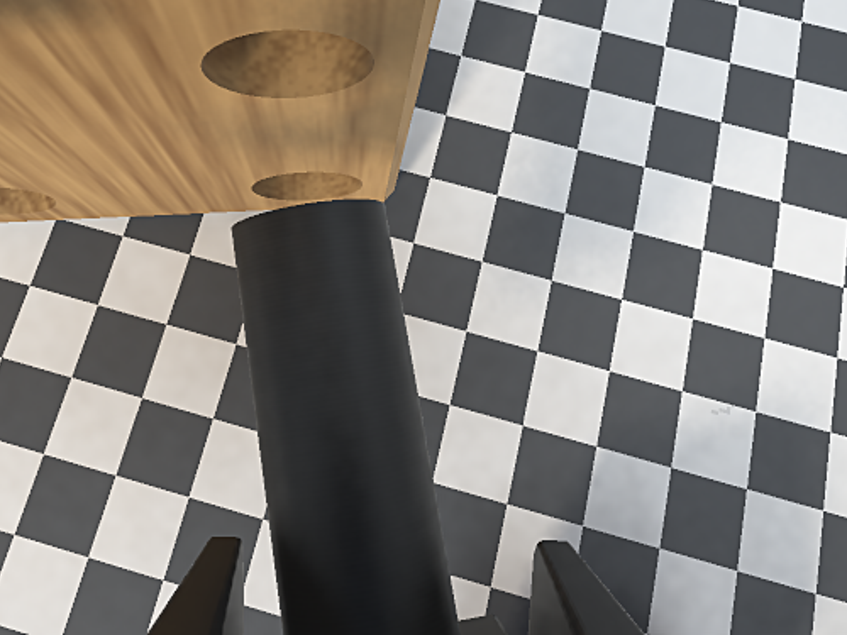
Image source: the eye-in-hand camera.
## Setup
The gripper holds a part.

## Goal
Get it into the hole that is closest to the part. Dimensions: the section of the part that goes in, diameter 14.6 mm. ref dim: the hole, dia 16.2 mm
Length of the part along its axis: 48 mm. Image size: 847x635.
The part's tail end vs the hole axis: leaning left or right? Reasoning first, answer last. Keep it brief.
Tip at [308, 218]
30 mm back along its center line: [361, 561]
If it were straight, that would be at [321, 570]
The difference has a component of 40.8 px right
At about 11.87 px/mm, that's 40.8 / 11.87 = 3.4 mm
Its tail end leans asin(3.4 / 30) = 7° that way, so its tip points left
=> right
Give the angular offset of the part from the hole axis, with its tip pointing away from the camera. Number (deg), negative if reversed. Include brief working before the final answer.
If it were straight, the part would be seen about 77° from end-on
It's seen about 80° from end-on
Its tail end leans 80 - 77 = 3° away from the camera, so its tip points towards the camera
=> -3
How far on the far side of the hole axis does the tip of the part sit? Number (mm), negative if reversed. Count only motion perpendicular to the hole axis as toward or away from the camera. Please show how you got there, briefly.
Tip at [308, 218], hole at [288, 67]
Gap along the axis ≈ 13.6 mm
Pushed straight in, it lands at [304, 84]
Its miss has a component of 17.3 px away from the camera
Scale that way ≈ 3.95 px/mm
Offset = 17.3 / 3.95 = 4.4 mm
=> +4.4
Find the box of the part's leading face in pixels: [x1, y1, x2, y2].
[231, 198, 384, 234]
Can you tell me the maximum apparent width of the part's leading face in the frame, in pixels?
155 px
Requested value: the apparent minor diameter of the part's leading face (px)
27 px
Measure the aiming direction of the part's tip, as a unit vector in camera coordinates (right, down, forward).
[-0.16, -0.95, 0.25]
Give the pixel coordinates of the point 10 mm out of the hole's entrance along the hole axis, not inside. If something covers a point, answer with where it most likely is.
[291, 169]
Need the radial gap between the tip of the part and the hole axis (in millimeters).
4.6 mm
